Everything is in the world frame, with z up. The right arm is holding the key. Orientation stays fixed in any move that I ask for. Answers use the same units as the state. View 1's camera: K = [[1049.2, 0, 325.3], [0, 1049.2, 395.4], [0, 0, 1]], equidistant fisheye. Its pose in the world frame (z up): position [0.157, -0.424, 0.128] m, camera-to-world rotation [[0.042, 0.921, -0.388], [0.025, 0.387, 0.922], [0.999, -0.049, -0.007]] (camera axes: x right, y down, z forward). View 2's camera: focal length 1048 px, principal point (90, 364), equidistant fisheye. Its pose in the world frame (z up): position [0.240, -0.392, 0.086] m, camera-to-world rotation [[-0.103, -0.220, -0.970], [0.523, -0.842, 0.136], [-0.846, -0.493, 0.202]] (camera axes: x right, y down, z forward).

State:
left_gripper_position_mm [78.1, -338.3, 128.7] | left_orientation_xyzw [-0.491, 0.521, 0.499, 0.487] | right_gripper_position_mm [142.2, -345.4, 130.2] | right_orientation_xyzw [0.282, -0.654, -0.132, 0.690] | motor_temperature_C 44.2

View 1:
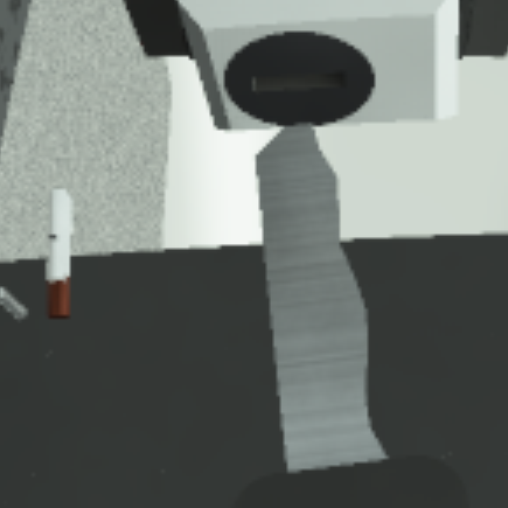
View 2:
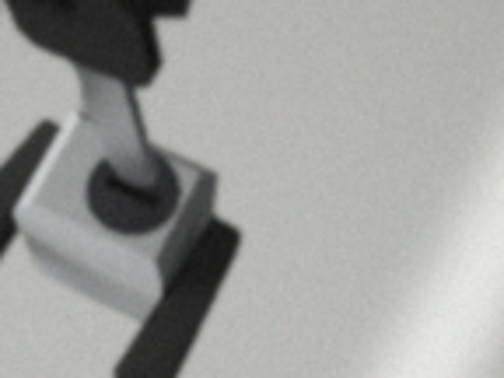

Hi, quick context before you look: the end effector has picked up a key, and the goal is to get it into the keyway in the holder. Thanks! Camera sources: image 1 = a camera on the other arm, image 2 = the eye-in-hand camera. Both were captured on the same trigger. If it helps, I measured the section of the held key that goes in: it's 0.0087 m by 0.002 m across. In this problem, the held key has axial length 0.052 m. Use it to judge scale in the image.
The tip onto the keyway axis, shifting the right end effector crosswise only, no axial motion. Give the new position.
[142.2, -345.4, 130.1]
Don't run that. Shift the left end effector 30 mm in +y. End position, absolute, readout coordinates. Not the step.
[78.1, -308.3, 128.7]
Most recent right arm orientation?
[0.282, -0.654, -0.132, 0.690]
